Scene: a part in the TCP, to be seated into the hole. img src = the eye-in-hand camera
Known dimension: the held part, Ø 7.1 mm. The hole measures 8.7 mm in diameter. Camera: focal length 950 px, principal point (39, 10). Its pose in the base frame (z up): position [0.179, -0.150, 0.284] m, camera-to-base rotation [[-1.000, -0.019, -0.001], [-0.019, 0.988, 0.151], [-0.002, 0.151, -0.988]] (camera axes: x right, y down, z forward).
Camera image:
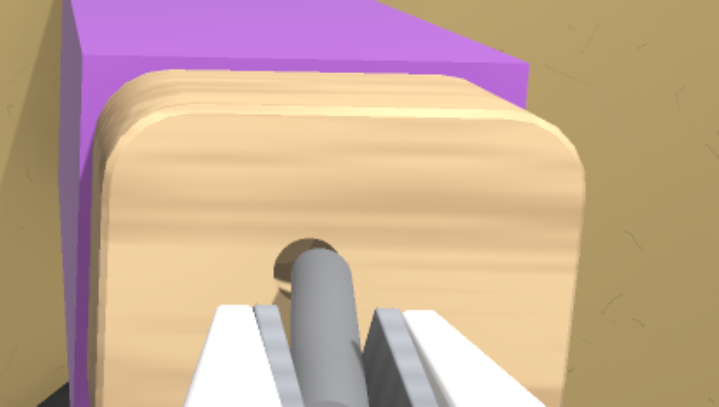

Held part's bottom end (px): (321, 276)
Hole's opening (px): (308, 271)
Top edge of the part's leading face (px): (322, 248)
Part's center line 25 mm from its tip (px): (326, 379)
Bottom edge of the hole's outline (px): (306, 303)
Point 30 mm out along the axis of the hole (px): (396, 406)
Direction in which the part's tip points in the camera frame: [0.26, -0.13, 0.96]
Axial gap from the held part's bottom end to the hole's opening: 3 mm
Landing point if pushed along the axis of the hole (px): (315, 266)
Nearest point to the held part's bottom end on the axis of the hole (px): (314, 280)
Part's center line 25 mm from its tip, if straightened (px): (397, 387)

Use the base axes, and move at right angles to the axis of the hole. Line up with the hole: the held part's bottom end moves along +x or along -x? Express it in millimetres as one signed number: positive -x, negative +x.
-1

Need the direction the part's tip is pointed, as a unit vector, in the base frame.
[-0.26, 0.01, -0.97]

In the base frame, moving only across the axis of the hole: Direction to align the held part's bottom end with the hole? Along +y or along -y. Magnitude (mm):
+y, 1 mm

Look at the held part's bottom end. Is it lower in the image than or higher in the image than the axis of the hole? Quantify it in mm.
Higher, 1 mm

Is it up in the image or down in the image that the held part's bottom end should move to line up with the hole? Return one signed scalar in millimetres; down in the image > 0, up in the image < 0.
1

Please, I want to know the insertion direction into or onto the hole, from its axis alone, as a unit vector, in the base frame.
[0.00, 0.00, -1.00]

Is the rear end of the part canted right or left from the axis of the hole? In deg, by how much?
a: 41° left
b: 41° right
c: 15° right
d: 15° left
d
